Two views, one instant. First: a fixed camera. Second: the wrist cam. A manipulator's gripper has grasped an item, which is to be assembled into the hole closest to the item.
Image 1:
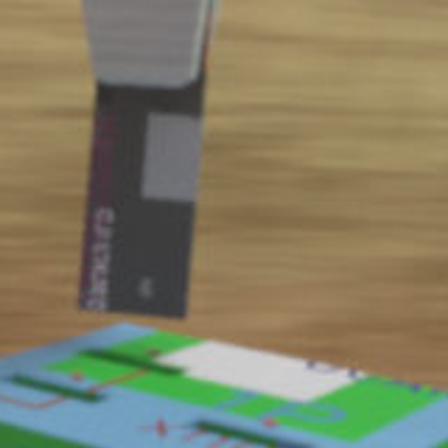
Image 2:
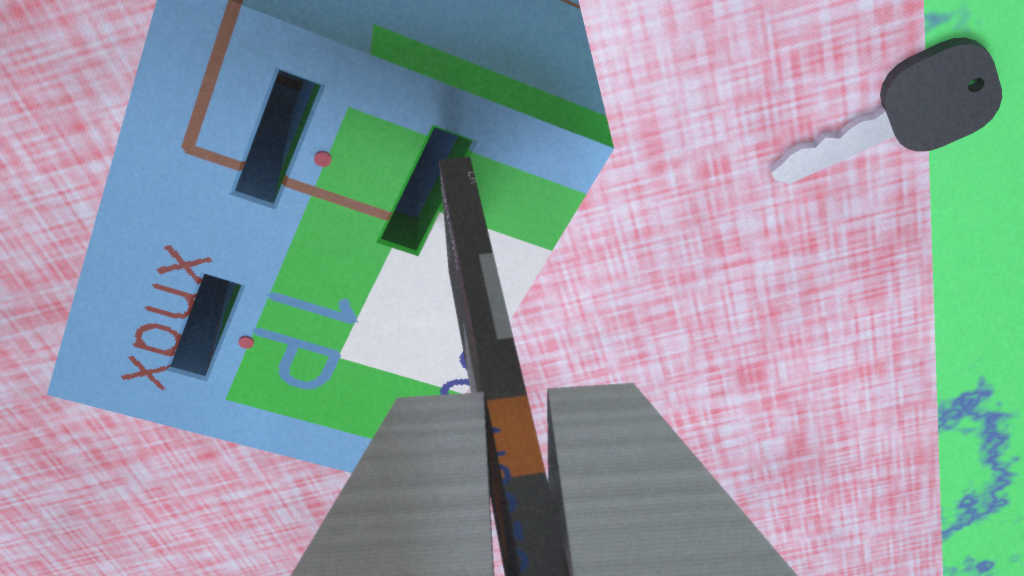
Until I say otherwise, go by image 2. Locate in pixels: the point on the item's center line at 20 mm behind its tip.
(482, 330)

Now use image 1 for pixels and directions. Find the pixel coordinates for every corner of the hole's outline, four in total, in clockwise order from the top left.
(74, 353), (94, 347), (190, 369), (171, 375)

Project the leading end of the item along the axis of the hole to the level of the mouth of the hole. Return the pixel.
(130, 353)

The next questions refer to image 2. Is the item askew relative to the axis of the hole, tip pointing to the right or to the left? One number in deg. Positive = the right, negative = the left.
-6.1

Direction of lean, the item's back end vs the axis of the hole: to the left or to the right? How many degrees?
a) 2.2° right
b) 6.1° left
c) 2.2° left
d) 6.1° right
d

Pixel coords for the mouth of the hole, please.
(425, 193)

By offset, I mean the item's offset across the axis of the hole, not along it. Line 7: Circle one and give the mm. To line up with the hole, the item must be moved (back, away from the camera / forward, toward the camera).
Back, away from the camera, 1 mm

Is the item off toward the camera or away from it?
toward

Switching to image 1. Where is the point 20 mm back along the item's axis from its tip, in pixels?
(143, 180)

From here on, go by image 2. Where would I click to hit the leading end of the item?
(458, 215)

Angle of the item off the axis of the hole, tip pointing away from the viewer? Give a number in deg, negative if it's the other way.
-0.9

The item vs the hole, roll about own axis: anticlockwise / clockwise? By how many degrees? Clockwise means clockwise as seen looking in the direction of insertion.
Anticlockwise, 26.8°

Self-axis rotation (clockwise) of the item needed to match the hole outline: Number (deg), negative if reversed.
26.8

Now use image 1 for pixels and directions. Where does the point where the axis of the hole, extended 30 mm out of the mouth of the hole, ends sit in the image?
(140, 158)

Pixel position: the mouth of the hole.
(131, 361)

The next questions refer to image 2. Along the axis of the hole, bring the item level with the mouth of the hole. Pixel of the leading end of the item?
(457, 186)

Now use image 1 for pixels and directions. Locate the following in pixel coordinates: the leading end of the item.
(132, 314)

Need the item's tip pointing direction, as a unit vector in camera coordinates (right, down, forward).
[-0.08, 1.00, -0.01]

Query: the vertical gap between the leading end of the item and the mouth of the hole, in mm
6 mm

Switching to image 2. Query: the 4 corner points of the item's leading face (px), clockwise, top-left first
(438, 158), (470, 155), (476, 267), (448, 270)

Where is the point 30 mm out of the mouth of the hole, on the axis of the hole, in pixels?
(422, 364)
